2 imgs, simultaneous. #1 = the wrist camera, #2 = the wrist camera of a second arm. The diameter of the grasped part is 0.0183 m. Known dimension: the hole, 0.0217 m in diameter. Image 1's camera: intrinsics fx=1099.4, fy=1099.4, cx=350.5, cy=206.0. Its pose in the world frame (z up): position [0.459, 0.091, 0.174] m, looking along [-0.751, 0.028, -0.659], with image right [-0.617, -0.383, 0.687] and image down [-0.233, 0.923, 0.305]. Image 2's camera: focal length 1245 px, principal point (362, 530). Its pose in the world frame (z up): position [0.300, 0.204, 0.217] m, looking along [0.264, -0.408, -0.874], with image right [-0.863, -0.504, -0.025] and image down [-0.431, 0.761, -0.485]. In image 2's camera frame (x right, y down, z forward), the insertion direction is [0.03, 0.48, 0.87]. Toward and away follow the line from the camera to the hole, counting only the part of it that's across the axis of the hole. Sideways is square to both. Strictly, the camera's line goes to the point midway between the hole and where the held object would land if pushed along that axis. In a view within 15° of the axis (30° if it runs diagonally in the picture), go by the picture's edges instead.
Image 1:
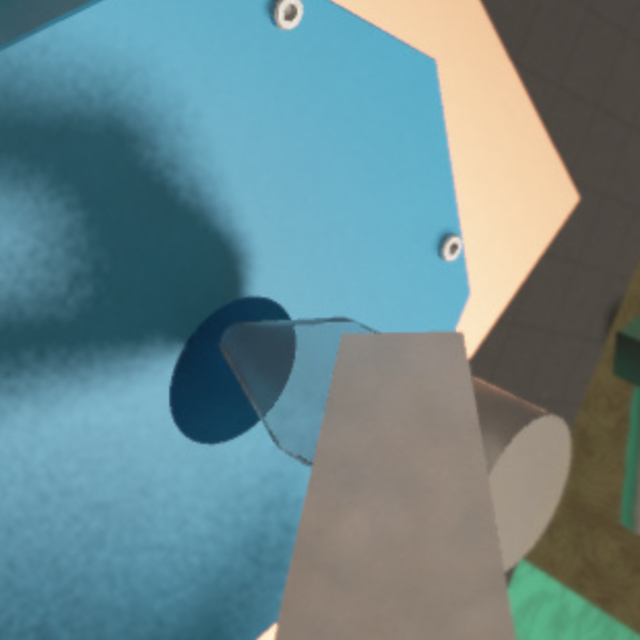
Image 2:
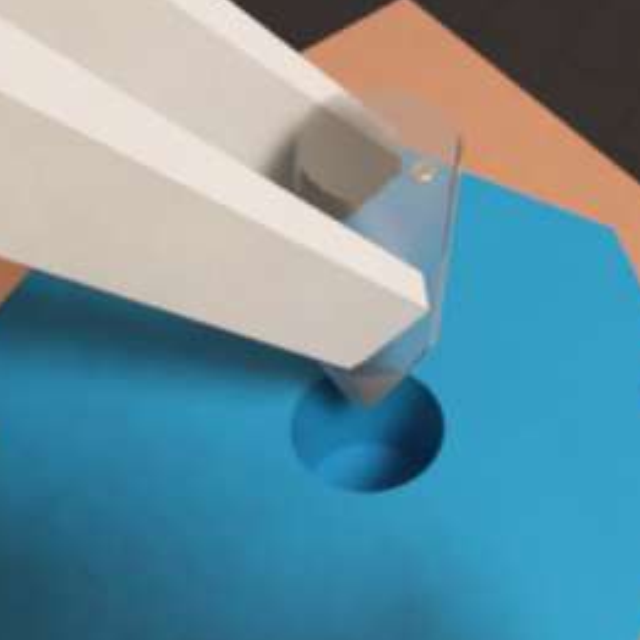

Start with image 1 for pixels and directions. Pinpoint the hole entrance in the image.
(235, 371)
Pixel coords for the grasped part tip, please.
(233, 339)
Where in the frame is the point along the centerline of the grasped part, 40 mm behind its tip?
(472, 468)
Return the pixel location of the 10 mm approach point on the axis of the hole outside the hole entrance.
(283, 402)
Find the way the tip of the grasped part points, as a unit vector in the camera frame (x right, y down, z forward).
[-0.73, -0.28, 0.62]
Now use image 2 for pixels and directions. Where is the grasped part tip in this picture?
(364, 394)
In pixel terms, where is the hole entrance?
(367, 426)
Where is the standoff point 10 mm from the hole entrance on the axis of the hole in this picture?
(365, 385)
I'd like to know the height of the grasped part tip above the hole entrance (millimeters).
0 mm
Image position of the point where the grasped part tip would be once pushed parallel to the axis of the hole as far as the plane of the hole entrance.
(364, 395)
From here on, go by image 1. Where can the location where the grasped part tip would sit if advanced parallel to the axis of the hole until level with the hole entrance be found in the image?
(232, 338)
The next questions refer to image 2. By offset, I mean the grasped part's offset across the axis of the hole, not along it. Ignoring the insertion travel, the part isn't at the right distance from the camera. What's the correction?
Bring it closer to the camera.
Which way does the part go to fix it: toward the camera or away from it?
Toward the camera, 5 mm.
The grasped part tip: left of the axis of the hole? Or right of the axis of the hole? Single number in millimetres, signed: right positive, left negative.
0
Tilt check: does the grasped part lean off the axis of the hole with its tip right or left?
left
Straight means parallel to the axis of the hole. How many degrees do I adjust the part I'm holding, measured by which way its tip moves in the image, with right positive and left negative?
3.3°
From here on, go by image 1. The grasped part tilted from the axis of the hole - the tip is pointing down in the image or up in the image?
down
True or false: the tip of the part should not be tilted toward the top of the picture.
False
